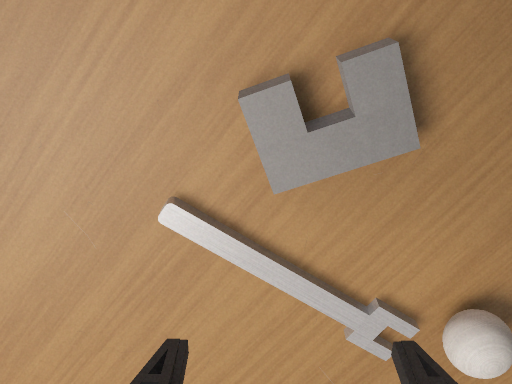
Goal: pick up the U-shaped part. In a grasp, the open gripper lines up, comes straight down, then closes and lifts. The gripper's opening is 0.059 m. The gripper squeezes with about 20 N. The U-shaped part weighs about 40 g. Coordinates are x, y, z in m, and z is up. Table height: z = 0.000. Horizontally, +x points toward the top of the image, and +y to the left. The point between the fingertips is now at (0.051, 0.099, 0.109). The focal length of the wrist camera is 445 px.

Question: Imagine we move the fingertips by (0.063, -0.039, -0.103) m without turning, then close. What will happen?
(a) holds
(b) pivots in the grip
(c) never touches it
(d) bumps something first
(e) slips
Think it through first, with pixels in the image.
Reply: Open fingertips: (301, 61) and (436, 62)
Their height above the table: 0.006 m
Way in: clear.
The fingers overlap it by 0.009 m from their tips.
Width at the pads: 0.026 m
Once gripped, the pads press on it about 10° from head-on.
Weight: about 40 g
Center of mass: (330, 123), 0.031 m horizontally from the middle of where it's gripped
The pads can hold that.
Answer: a
